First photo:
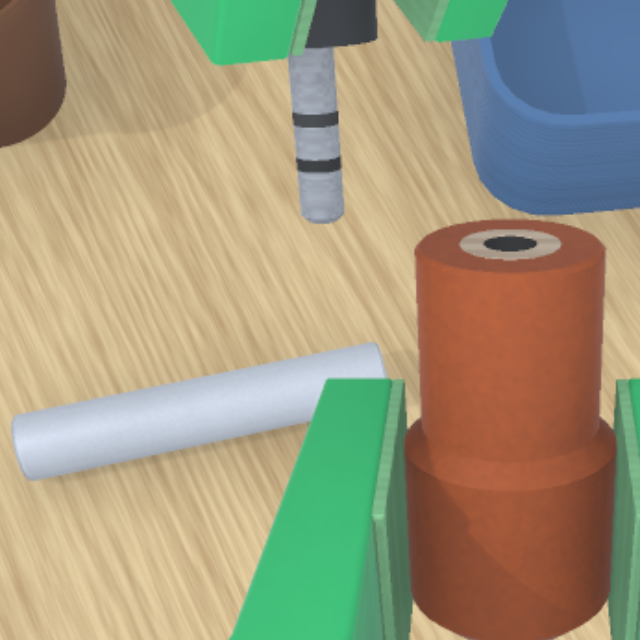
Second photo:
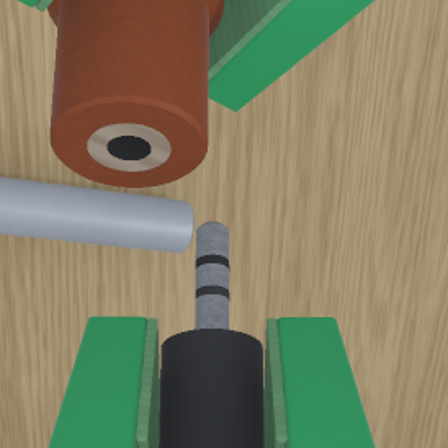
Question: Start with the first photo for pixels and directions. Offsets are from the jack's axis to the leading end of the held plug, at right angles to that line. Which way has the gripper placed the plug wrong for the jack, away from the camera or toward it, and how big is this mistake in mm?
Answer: Away from the camera, 7.5 mm.
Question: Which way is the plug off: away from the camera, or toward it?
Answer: away
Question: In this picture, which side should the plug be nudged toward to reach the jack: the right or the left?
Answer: It should be nudged toward the right.
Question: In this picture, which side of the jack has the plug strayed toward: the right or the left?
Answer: It has strayed toward the left.
